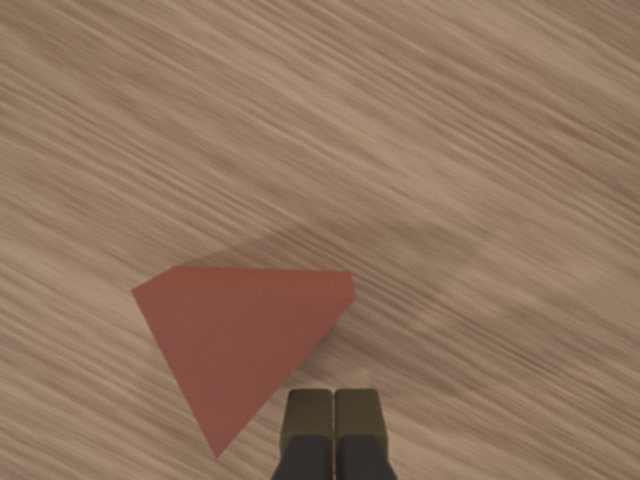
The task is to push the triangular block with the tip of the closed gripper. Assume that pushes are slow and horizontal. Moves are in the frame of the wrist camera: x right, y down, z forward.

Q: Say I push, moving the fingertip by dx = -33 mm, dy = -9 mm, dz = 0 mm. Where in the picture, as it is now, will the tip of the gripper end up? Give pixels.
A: [188, 378]

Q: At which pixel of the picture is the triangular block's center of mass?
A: [245, 329]

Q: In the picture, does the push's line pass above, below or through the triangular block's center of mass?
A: Below it

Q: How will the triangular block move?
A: It slides, and turns clockwise by about 50° (seen from above).
